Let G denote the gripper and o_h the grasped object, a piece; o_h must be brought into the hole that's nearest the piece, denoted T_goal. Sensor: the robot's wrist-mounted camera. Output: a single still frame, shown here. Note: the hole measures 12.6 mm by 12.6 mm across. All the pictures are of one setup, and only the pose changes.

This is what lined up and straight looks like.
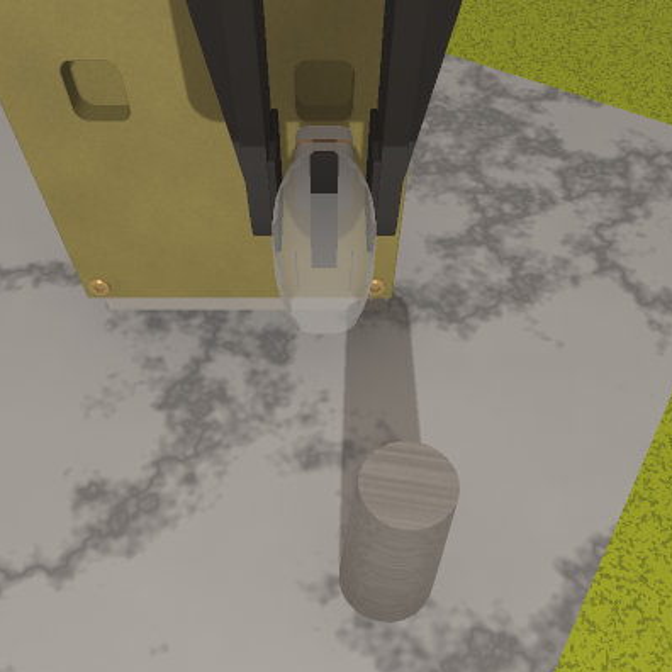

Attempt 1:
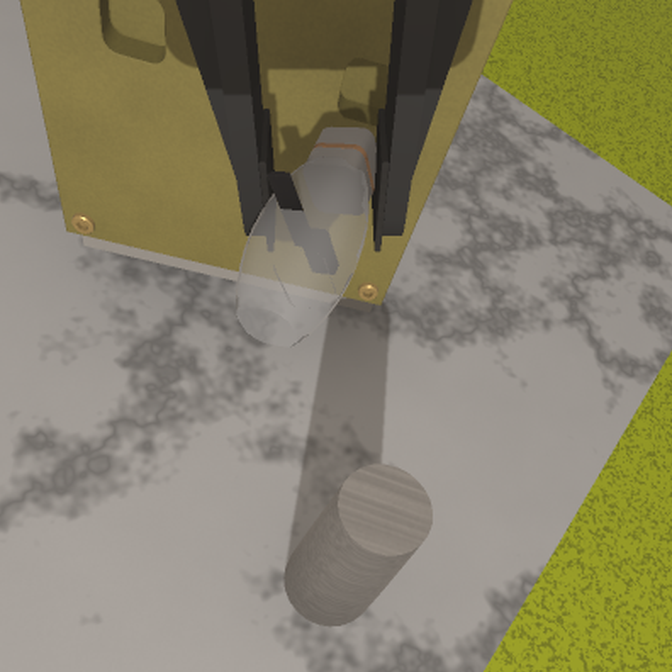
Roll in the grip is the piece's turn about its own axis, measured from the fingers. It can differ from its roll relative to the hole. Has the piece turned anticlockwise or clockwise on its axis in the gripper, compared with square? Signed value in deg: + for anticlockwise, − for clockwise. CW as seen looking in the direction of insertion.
16
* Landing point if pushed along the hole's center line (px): (359, 91)

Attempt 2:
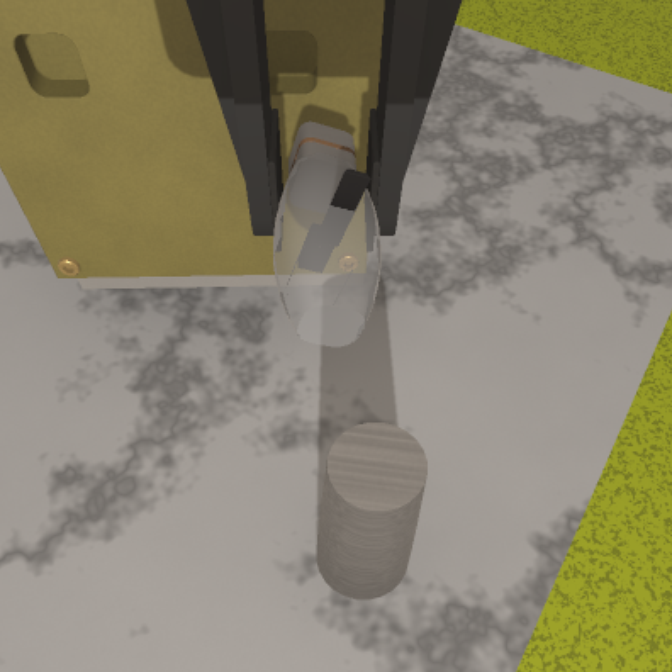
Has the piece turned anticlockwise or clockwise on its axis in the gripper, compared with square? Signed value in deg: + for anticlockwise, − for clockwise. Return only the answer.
-19
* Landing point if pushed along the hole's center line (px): (318, 77)

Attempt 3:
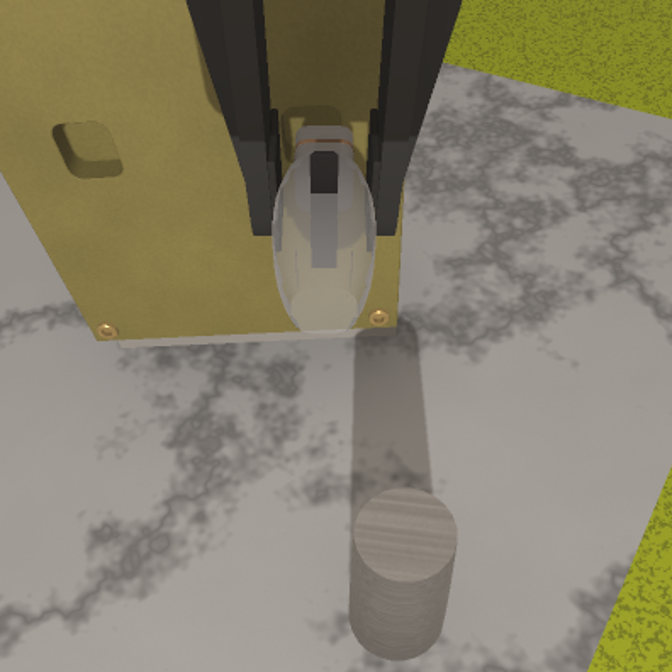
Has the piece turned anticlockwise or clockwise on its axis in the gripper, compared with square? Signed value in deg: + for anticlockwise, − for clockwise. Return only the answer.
0
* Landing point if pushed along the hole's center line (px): (324, 119)

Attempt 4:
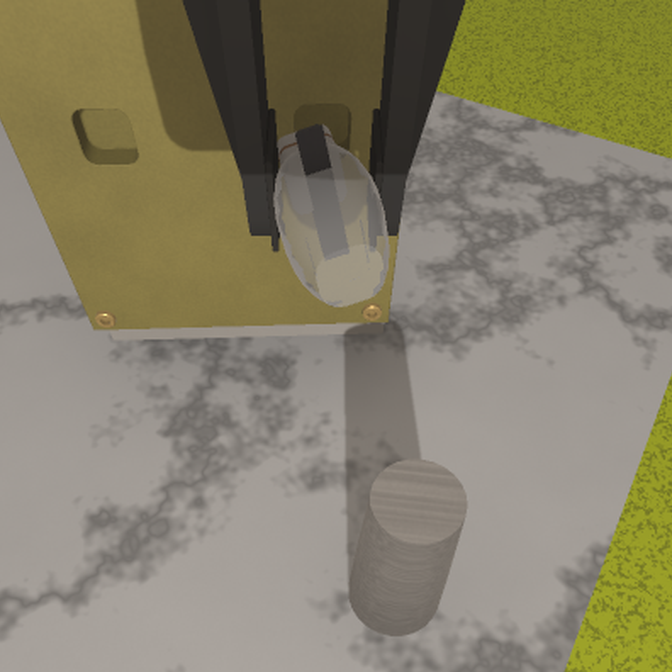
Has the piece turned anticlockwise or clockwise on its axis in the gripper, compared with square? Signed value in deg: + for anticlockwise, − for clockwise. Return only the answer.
13
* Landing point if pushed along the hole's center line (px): (305, 105)

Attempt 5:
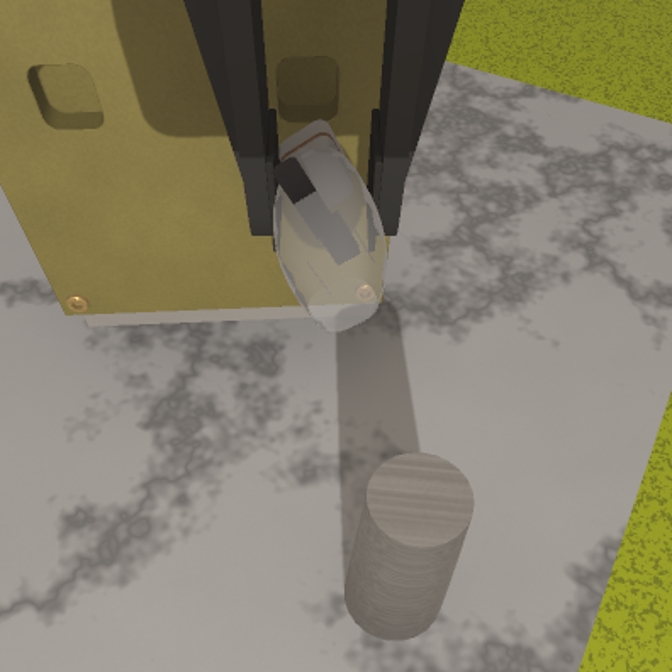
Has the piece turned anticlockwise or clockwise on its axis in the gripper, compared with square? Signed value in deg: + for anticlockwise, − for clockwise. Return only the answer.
29
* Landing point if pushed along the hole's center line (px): (309, 113)

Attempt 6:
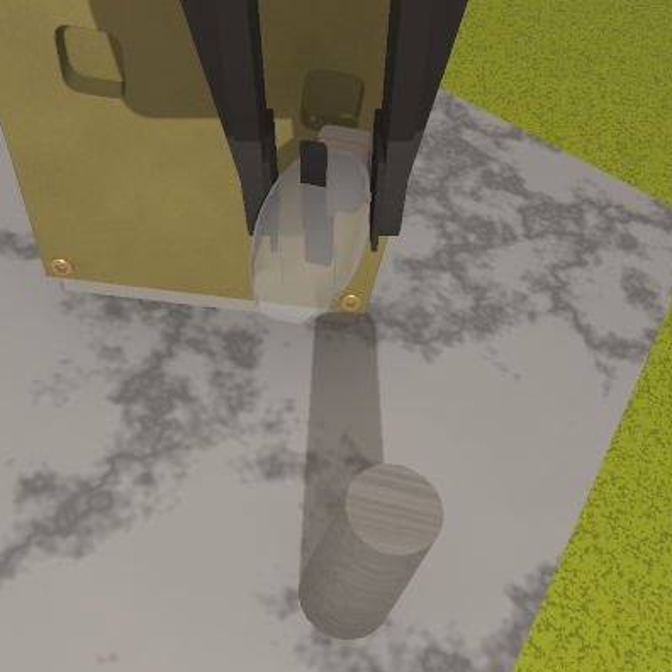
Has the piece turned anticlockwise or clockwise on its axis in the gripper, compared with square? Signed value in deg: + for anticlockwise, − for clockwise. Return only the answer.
0
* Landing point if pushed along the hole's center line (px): (345, 107)

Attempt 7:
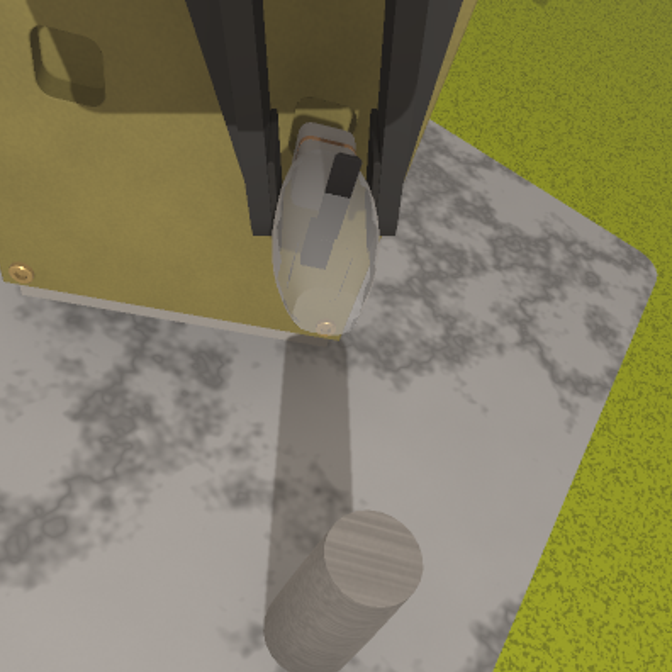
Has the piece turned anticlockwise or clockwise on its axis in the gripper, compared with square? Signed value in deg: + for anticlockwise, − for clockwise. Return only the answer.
-15
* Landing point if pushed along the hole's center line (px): (322, 133)
